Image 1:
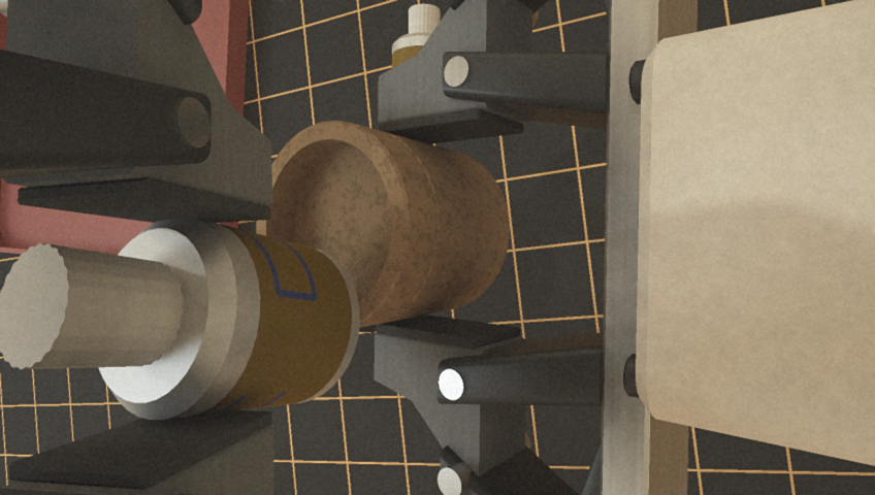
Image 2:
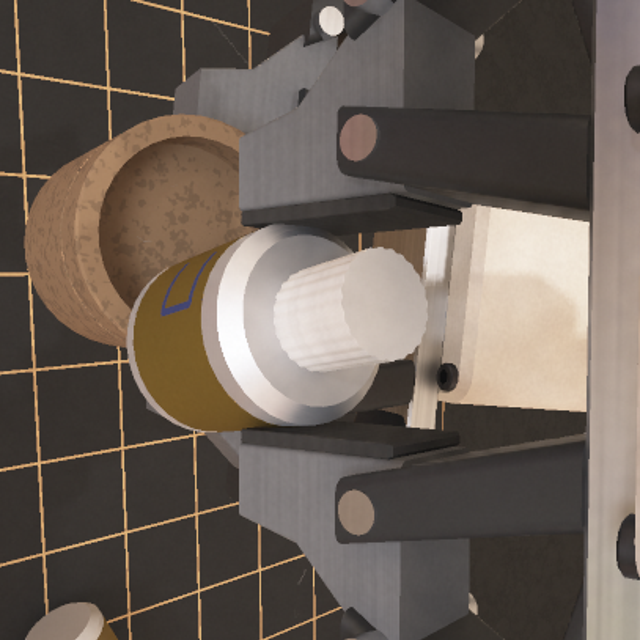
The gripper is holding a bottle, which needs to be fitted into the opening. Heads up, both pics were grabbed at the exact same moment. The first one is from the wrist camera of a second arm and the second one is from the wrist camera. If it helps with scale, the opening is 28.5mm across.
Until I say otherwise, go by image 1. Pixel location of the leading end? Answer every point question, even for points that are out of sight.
[304, 323]

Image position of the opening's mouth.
[323, 226]

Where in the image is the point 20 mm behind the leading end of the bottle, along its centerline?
[199, 316]

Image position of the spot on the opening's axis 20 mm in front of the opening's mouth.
[214, 222]

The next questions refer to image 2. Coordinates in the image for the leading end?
[200, 347]

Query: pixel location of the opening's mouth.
[198, 238]

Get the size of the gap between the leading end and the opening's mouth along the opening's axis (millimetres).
4

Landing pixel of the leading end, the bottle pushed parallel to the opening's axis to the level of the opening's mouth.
[190, 346]

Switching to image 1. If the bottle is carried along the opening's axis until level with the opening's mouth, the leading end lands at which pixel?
[323, 320]

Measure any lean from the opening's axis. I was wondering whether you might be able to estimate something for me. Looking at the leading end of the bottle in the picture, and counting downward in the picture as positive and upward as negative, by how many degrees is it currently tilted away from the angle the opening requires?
+10°

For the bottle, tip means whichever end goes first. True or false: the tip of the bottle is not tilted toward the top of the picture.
True

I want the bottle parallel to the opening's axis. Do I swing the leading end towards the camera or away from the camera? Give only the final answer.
towards

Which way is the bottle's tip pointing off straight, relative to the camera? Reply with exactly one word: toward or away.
away

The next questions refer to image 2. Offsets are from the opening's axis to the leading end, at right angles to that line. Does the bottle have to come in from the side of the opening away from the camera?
No

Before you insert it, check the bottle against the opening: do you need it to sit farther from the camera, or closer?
Farther
